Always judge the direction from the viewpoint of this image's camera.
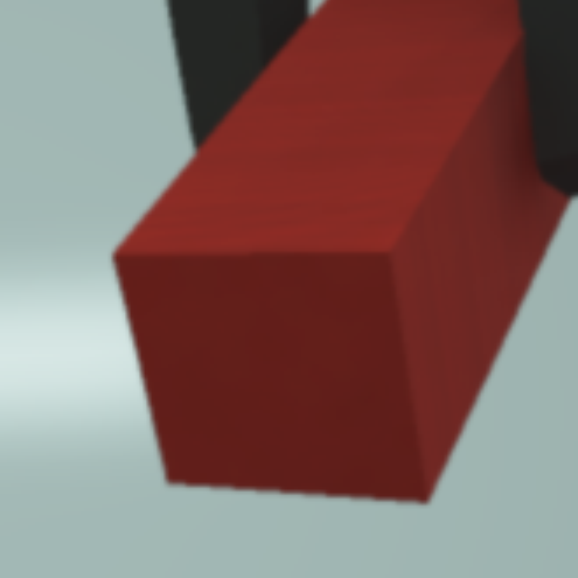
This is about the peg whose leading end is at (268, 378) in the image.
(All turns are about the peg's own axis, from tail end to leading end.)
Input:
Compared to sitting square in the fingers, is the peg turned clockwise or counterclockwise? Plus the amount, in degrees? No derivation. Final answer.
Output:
clockwise, 13°
